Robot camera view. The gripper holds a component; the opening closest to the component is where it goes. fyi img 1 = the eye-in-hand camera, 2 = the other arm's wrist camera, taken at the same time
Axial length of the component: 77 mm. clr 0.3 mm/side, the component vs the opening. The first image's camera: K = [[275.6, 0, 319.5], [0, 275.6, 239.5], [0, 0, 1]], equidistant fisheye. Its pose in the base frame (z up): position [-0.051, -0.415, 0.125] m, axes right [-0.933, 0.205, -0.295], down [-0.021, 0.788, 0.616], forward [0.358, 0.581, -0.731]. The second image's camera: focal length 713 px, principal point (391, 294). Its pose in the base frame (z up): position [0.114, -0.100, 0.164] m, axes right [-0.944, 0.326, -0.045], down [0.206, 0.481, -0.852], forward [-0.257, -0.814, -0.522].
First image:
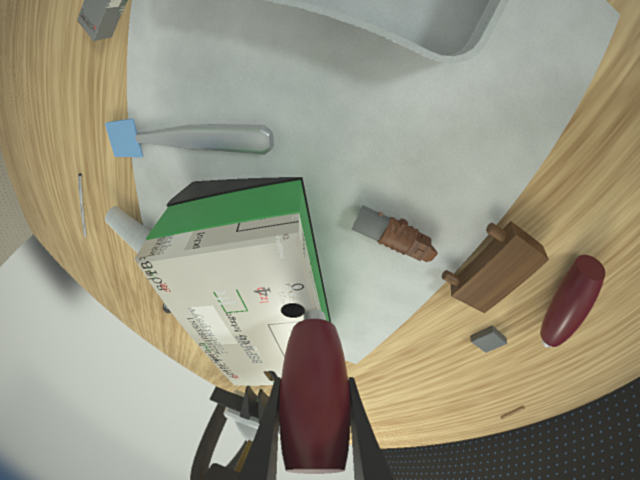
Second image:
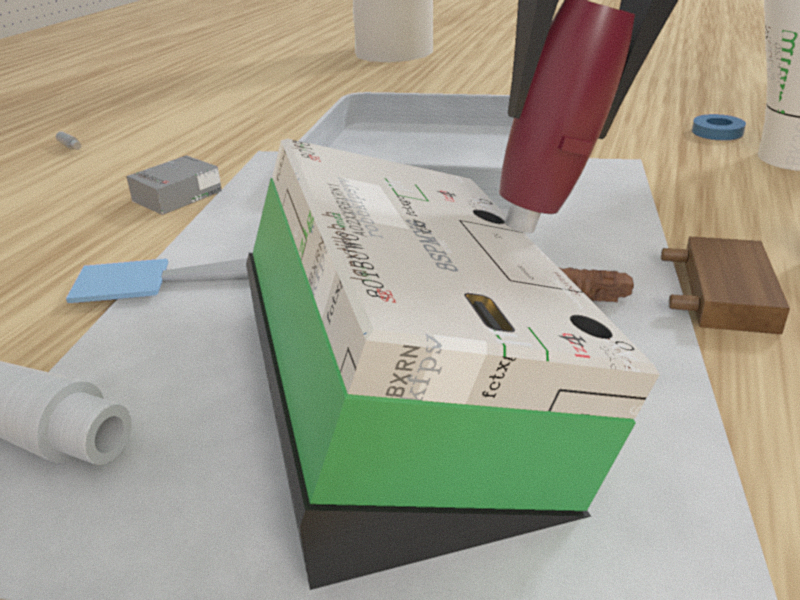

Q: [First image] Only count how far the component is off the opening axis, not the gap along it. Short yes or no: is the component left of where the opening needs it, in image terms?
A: No
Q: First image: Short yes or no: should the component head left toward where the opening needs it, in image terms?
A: Yes
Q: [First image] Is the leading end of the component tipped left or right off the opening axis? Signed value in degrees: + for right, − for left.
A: 2
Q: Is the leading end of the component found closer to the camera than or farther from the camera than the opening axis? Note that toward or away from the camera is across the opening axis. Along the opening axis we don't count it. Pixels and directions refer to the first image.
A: farther
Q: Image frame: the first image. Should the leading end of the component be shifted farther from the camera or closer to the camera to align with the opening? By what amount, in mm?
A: 4 mm closer
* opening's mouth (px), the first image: (292, 310)
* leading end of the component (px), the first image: (314, 315)
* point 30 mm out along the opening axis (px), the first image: (292, 363)
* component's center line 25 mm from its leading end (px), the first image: (314, 358)
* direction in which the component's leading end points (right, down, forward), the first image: [-0.02, -0.60, 0.80]
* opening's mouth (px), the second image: (488, 216)
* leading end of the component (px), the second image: (519, 227)
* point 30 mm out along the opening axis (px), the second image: (519, 137)
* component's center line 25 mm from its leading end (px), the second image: (543, 161)
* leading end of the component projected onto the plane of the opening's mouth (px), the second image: (518, 228)
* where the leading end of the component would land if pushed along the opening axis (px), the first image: (314, 315)
